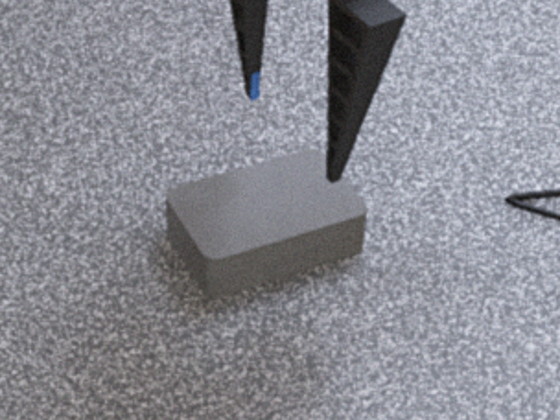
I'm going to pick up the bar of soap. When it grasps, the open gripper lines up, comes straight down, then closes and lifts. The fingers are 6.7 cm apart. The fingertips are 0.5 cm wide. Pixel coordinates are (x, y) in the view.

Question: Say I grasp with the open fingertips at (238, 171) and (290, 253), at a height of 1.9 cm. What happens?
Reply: It's held firmly, and lifts cleanly.
